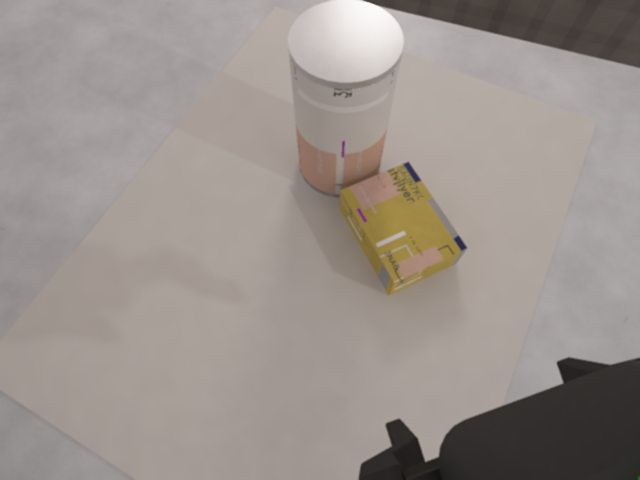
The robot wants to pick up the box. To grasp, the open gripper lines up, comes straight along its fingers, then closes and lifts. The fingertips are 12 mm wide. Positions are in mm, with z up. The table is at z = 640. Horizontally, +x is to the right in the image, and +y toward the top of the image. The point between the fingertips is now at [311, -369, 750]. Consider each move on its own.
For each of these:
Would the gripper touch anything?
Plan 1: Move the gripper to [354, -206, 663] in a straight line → Yes.
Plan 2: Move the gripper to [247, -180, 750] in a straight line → Yes.
